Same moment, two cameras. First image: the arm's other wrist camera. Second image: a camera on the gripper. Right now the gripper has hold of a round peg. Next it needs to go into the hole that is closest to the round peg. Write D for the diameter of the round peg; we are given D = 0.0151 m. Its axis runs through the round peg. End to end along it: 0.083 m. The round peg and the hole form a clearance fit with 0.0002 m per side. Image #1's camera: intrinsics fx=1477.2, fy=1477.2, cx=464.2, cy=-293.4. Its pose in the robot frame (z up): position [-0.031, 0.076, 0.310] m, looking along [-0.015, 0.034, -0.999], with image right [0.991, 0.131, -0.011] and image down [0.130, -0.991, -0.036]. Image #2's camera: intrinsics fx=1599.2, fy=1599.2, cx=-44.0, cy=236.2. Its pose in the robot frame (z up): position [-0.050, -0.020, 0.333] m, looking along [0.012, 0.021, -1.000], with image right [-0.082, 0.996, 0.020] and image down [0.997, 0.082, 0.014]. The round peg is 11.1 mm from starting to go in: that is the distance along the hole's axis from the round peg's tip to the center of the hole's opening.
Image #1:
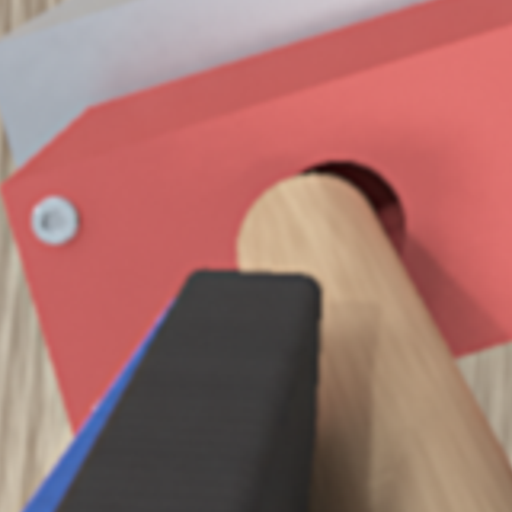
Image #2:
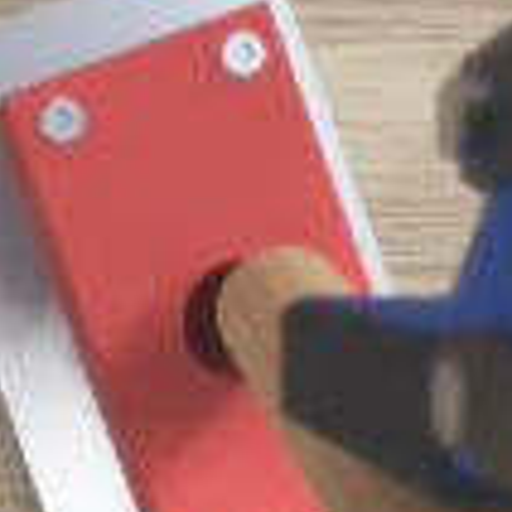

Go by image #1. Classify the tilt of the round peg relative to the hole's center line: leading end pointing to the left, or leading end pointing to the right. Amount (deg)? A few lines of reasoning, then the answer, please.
Leading end at (306, 241)
50 mm back along its center line: (394, 463)
If it were straight, that would be at (227, 461)
The difference has a component of 159.4 px to the right
At about 13.42 px/mm, that's 159.4 / 13.42 = 11.9 mm
Its tail end leans asin(11.9 / 50) = 14° that way, so its leading end points to the left
Answer: Left, 14°
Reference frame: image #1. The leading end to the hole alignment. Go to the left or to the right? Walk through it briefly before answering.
Leading end at (306, 241), hole at (339, 227)
Gap along the axis ≈ 11.1 mm
Pushed straight in, it lands at (318, 210)
Its miss has a component of 25.7 px to the left
Scale that way ≈ 8.66 px/mm
Offset = 25.7 / 8.66 = 3.0 mm
Answer: Right
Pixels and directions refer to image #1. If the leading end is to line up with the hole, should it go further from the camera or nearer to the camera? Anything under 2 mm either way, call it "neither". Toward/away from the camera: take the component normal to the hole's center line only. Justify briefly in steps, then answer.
Image #1: leading end at (306, 241), hole at (339, 227)
Image #2: leading end at (280, 305), hole at (245, 321)
Let g be the gap along the axis, d the offset away from image #1's camera, and s the offset to the right in image #1
s ≈ -3.0 mm
In image #1 it looks 2.4 mm out along the axis: 0.31 g + 0.95 d + 0.03 s = 2.4
In image #2 it looks 3.2 mm out along the axis: 0.21 g - 0.98 d + 0.05 s = 3.2
Solving: g = 11.2 mm, d = -1.0 mm
Answer: neither
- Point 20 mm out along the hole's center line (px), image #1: (320, 289)
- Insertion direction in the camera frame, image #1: [0.01, 0.04, 1.00]
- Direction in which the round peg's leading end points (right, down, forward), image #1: [-0.23, 0.02, 0.97]
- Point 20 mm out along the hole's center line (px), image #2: (282, 333)
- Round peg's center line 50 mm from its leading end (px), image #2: (404, 481)
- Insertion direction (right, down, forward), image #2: [-0.02, -0.01, 1.00]
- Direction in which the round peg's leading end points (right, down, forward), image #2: [-0.02, -0.26, 0.97]
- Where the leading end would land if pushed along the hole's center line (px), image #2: (260, 300)
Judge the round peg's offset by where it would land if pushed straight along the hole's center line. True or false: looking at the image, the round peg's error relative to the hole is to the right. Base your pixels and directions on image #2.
True
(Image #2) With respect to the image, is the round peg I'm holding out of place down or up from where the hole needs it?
up
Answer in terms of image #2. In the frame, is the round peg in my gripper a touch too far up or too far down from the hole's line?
up
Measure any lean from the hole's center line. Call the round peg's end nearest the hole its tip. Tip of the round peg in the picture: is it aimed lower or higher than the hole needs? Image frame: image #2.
higher
